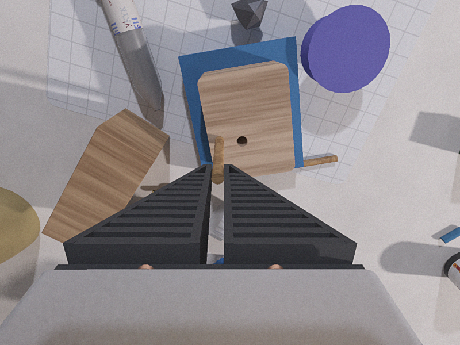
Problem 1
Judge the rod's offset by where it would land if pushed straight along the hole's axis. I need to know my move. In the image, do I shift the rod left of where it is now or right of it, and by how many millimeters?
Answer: Right of it, 17 mm

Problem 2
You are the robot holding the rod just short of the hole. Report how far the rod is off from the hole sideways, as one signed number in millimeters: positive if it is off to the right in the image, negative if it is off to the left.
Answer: -17 mm

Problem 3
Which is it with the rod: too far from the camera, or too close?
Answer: Too close to the camera, 2 mm.

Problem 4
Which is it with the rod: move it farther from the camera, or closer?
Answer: Move it farther from the camera, 2 mm.
